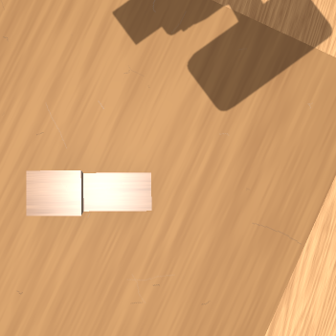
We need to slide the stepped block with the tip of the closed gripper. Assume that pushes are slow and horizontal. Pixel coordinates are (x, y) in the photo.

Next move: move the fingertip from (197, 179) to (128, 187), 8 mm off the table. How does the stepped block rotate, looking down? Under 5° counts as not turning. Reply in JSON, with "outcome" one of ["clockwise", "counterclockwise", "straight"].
{"outcome": "straight"}

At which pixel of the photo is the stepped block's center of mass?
(72, 192)
